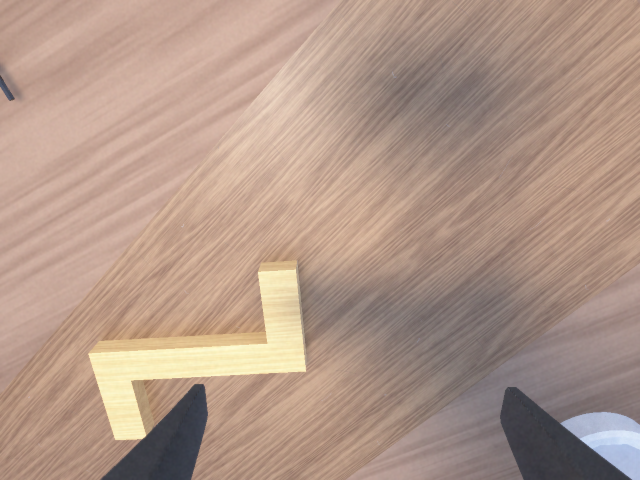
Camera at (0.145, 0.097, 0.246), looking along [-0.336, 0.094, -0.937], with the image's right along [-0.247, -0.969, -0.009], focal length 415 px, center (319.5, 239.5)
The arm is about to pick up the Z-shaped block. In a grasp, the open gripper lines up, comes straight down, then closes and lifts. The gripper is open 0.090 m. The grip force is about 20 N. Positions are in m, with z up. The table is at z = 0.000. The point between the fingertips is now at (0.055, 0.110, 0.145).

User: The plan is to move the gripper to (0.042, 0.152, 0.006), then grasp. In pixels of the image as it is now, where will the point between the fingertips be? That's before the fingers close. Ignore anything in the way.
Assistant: (279, 275)

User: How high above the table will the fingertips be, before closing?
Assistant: 0.006 m

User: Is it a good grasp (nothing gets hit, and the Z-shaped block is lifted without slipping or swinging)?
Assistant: Yes.
